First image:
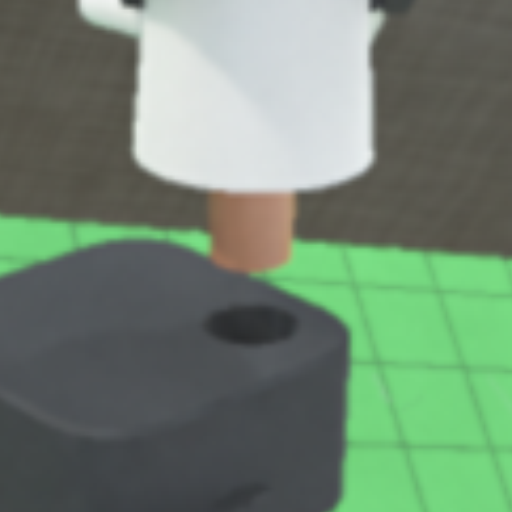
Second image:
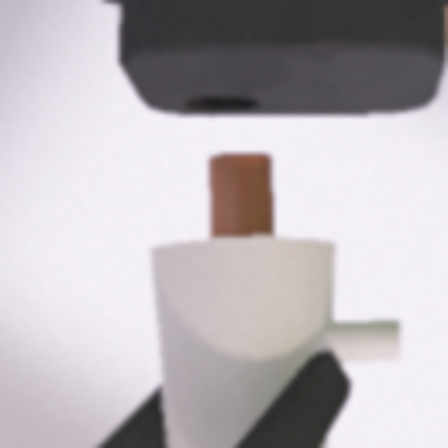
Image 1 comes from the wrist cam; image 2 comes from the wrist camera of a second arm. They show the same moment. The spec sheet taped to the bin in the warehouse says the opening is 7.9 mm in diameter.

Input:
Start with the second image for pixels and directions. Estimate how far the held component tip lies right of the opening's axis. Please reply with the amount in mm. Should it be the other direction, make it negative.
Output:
+2
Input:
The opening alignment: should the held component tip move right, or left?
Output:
Left
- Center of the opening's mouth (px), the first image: (250, 324)
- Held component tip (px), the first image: (250, 257)
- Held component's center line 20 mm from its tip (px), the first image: (255, 33)
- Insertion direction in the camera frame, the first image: [-0.03, 0.89, 0.45]
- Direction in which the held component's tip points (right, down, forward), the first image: [-0.02, 0.91, 0.42]
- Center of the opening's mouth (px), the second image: (221, 104)
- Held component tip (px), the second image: (240, 155)
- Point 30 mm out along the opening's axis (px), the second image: (221, 388)
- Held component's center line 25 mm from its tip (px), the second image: (247, 391)
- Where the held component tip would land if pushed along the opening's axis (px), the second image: (240, 107)
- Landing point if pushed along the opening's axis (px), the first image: (248, 311)
